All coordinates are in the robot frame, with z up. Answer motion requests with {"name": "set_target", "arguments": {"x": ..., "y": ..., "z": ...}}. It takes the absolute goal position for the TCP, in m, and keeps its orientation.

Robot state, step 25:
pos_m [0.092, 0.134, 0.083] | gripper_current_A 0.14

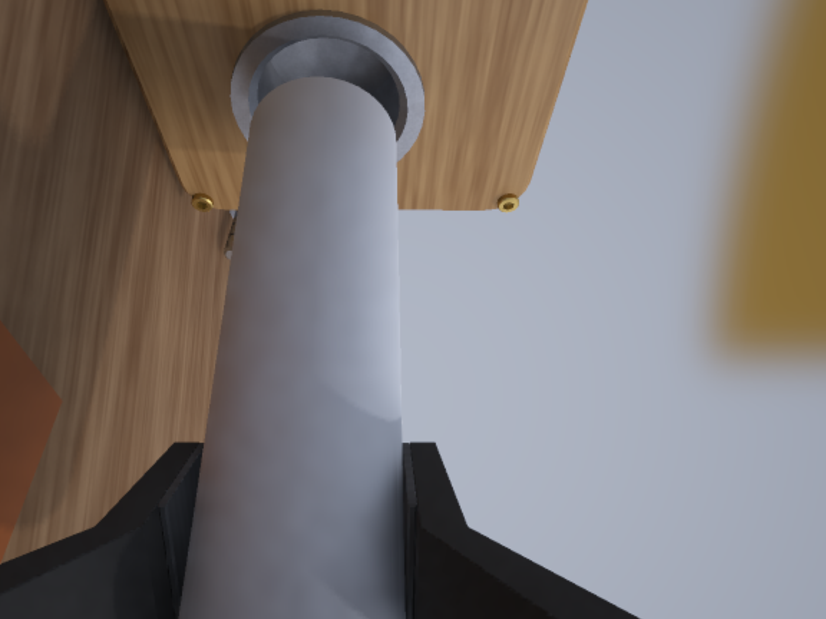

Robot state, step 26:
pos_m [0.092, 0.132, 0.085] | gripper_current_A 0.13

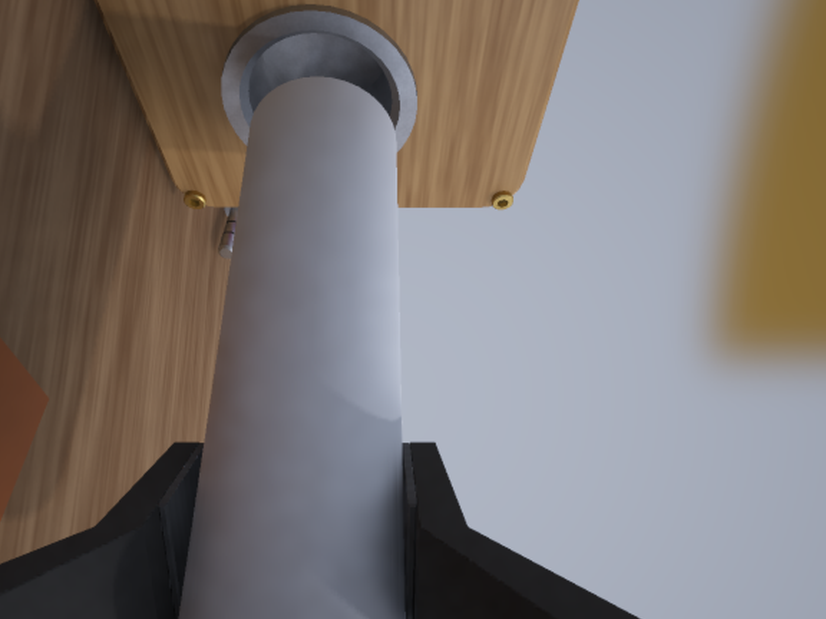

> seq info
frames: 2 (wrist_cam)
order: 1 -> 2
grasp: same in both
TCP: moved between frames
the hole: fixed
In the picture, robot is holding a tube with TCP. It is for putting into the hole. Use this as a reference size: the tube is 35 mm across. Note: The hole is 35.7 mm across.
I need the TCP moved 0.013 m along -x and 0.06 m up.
{"name": "set_target", "arguments": {"x": 0.079, "y": 0.132, "z": 0.145}}
